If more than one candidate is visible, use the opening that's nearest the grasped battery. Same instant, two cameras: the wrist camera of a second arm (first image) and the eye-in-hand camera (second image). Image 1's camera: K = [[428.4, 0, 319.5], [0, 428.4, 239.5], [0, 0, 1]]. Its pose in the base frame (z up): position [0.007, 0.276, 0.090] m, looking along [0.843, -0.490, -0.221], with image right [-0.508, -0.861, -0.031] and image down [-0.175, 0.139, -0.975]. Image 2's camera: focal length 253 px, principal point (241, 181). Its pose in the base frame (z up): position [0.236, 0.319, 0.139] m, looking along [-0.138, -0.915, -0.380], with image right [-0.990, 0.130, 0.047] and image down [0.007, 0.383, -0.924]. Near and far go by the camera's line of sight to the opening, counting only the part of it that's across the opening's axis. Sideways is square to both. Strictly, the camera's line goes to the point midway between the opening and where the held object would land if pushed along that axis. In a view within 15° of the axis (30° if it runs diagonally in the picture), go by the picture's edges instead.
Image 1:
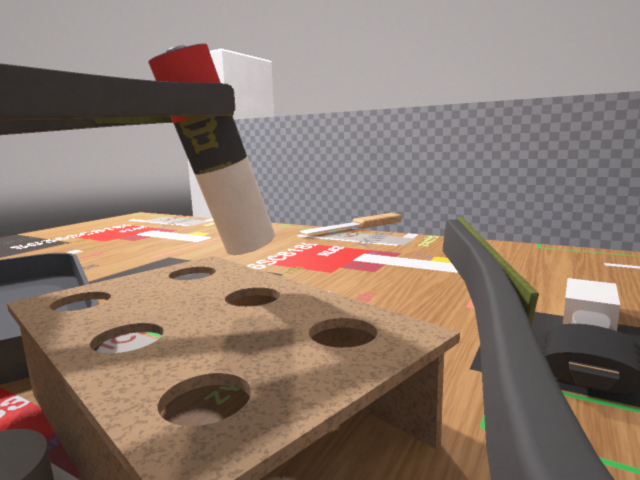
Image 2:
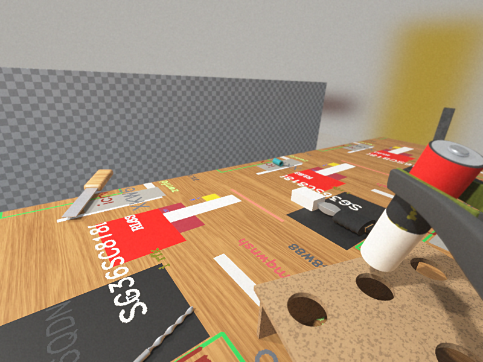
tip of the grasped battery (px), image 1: (251, 243)
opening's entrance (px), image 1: (252, 296)
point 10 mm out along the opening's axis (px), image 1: (250, 269)
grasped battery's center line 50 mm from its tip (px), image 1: (196, 102)
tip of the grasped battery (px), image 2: (378, 256)
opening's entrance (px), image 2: (375, 286)
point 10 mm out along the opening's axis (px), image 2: (379, 271)
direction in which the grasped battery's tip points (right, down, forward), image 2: [-0.09, 0.77, 0.63]
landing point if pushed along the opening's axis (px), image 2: (369, 284)
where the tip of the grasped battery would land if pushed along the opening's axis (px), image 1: (254, 293)
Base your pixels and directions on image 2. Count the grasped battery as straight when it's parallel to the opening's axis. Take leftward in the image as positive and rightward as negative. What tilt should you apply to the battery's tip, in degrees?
-12°
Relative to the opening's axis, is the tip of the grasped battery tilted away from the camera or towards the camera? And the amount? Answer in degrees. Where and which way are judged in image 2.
away, 12°
